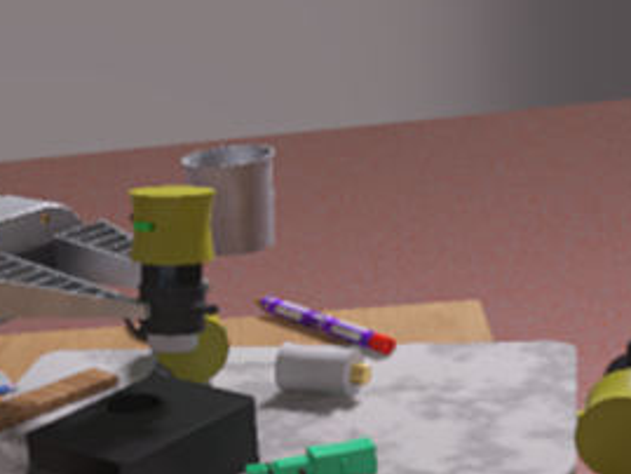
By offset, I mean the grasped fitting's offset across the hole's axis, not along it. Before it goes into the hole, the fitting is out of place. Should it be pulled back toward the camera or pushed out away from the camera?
Pulled back

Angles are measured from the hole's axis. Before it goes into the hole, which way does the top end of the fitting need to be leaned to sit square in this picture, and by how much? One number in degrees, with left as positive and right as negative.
6°

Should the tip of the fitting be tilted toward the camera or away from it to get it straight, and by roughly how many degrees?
Away from the camera, 7°

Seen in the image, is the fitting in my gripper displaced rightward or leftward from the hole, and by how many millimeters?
Rightward, 20 mm
